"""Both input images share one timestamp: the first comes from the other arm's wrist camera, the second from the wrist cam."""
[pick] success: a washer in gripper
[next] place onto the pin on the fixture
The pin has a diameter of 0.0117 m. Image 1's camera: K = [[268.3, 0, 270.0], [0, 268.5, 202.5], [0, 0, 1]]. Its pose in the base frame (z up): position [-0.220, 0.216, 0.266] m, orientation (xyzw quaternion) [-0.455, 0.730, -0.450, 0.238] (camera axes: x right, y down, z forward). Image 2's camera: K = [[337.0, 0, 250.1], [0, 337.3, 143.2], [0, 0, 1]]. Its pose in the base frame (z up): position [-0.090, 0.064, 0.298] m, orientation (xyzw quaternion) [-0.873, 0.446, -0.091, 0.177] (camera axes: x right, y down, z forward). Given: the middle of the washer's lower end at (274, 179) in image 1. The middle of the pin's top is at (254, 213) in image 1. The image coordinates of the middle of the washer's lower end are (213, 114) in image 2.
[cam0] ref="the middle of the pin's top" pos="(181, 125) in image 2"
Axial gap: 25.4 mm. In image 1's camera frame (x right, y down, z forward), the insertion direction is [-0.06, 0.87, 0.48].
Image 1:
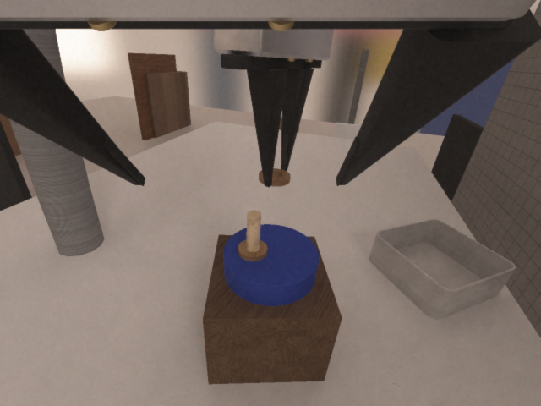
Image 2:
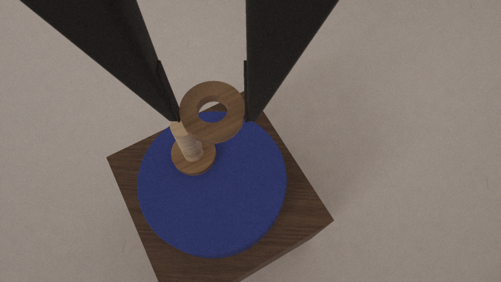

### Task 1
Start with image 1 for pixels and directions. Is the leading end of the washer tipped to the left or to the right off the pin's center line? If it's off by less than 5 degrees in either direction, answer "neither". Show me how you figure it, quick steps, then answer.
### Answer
Leading end at (274, 179)
10 mm back along its center line: (275, 168)
If it were straight, that would be at (275, 168)
The difference has a component of 0.0 px to the left
At about 1.25 px/mm, that's 0.0 / 1.25 = 0.0 mm
Its back end leans asin(0.0 / 10) = 0° that way
Final answer: neither

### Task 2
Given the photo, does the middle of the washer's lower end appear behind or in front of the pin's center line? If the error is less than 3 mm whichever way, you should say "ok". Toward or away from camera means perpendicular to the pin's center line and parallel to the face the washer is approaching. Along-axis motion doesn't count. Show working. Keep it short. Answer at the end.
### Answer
Image 1: leading end at (274, 179), pin at (254, 213)
Image 2: leading end at (213, 114), pin at (181, 125)
Let g be the gap along the axis, d the offset away from image 1's camera, and s the offset to the right in image 1
s ≈ 14.7 mm
In image 1 it looks 28.1 mm out along the axis: 0.85 g + 0.52 d - 0.02 s = 28.1
In image 2 it looks 13.1 mm across the axis (right is positive): 1.0 d + 0.01 s = 13.1
Solving: g = 25.5 mm, d = 13.0 mm
Final answer: Behind
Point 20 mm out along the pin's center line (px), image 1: (255, 191)
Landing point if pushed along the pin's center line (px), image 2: (218, 140)
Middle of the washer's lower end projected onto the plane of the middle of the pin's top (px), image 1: (272, 207)
